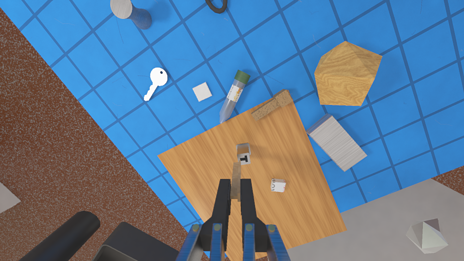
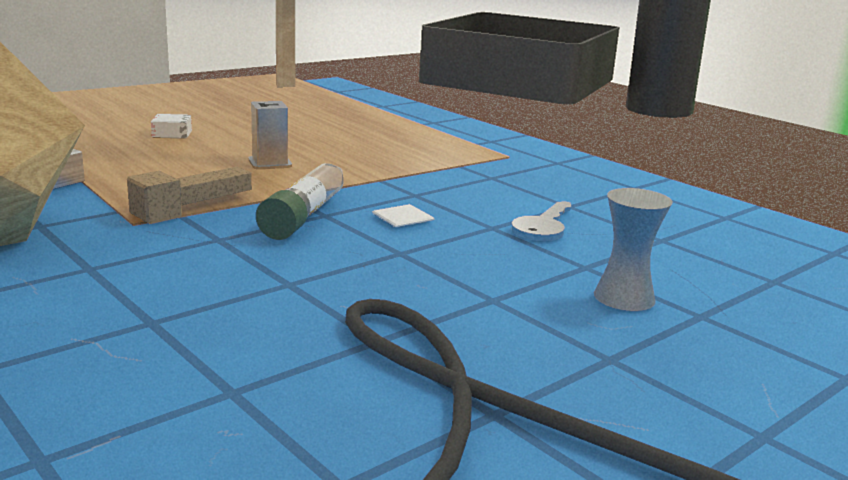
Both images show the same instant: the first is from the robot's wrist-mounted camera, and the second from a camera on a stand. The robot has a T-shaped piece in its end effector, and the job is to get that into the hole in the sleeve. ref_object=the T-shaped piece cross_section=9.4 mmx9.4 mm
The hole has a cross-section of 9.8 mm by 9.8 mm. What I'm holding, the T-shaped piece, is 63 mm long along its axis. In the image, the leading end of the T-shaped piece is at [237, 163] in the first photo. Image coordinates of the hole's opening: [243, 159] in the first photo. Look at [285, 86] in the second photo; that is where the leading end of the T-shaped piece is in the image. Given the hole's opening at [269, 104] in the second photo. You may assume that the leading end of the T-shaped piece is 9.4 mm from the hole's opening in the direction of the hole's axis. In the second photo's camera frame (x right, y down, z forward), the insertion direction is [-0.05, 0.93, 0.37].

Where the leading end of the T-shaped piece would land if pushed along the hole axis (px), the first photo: [237, 160]
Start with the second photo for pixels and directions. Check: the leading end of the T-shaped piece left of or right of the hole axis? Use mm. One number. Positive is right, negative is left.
8.5
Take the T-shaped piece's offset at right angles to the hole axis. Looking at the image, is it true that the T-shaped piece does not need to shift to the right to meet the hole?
Yes
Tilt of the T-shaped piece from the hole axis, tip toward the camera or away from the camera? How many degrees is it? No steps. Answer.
Toward, 0.7°
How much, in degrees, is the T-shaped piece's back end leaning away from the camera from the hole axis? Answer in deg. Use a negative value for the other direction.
0.7
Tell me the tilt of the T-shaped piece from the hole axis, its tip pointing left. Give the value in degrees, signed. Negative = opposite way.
0.2
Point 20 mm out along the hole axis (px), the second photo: [268, 65]
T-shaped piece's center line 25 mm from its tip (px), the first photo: [236, 174]
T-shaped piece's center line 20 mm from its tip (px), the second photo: [285, 46]
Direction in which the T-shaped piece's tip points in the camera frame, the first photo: [0.06, -0.31, 0.95]
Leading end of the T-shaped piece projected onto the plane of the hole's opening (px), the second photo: [285, 104]
